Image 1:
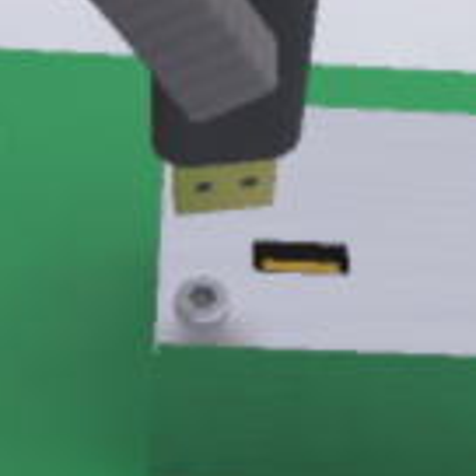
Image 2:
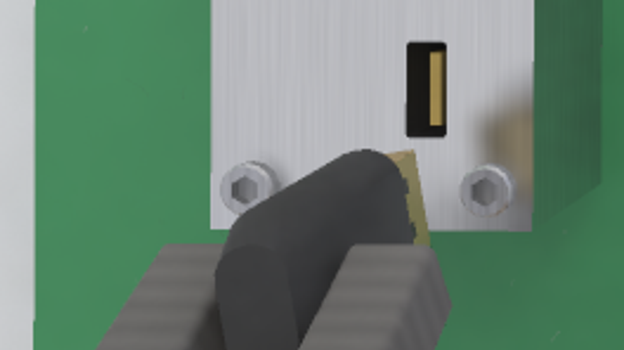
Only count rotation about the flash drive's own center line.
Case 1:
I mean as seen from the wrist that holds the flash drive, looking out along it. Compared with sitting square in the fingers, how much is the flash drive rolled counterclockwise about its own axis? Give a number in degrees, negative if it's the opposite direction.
9
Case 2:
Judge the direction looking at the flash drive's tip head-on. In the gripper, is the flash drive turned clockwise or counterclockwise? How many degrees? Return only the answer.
Clockwise, 9°
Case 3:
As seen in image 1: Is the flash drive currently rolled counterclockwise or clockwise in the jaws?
Counterclockwise
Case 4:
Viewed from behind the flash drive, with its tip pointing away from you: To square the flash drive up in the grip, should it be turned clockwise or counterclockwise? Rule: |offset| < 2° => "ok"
Clockwise
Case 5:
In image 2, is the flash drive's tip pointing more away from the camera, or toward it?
Away
